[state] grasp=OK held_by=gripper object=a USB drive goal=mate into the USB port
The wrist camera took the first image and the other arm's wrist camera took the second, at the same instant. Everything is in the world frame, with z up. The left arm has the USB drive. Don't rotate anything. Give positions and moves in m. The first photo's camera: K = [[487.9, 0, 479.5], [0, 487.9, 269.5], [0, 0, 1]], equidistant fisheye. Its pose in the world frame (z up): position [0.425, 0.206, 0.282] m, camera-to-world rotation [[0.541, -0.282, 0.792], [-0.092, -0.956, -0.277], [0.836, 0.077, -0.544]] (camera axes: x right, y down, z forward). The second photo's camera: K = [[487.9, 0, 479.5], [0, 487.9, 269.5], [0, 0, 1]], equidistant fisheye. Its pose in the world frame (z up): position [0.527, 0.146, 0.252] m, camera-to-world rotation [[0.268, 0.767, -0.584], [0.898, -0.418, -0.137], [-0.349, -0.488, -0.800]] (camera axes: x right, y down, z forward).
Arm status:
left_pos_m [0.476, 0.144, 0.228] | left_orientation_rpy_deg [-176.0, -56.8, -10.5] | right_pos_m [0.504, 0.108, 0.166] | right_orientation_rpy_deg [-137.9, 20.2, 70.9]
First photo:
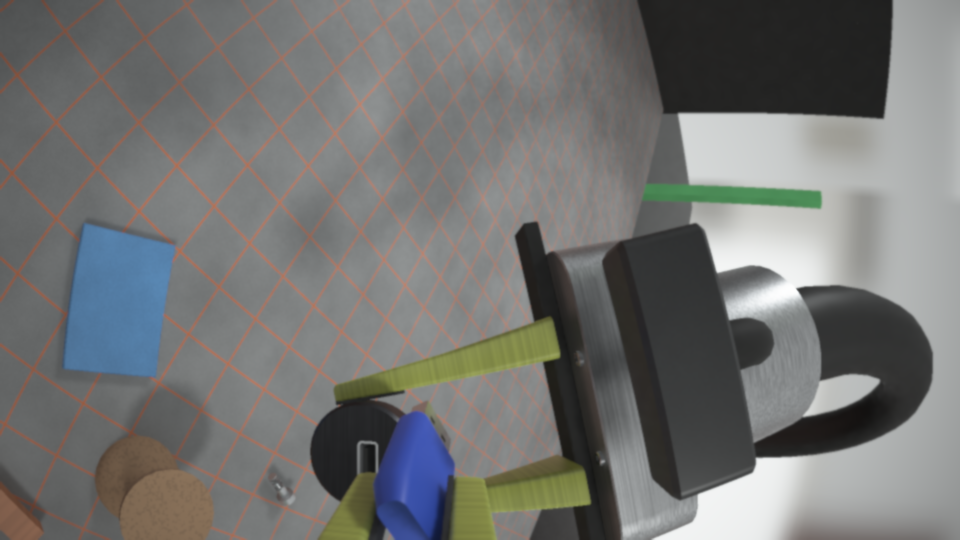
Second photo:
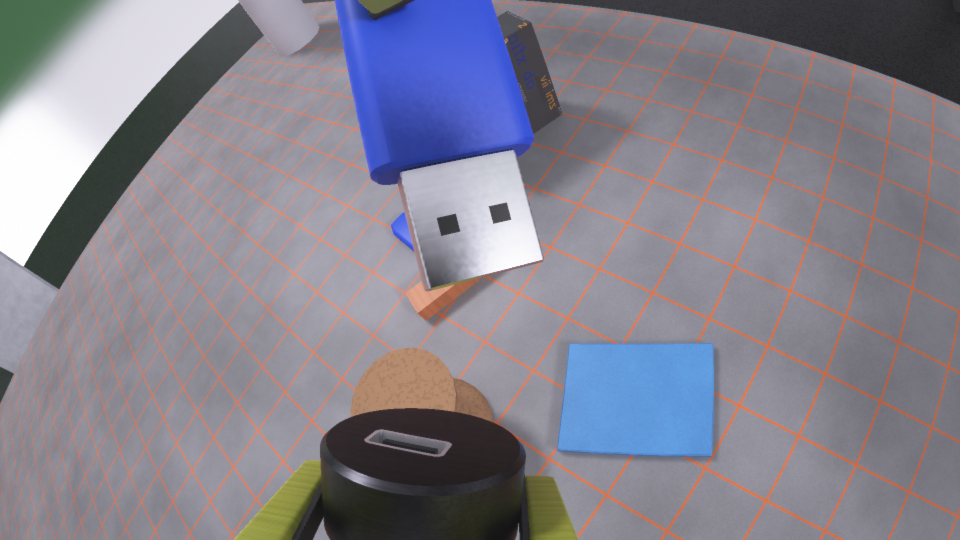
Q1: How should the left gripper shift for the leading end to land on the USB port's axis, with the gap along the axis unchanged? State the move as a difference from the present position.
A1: [-0.020, -0.012, -0.017]

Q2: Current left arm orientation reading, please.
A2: [-176.0, -56.8, -10.5]

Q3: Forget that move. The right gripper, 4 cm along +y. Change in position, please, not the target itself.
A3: [0.000, 0.040, 0.000]
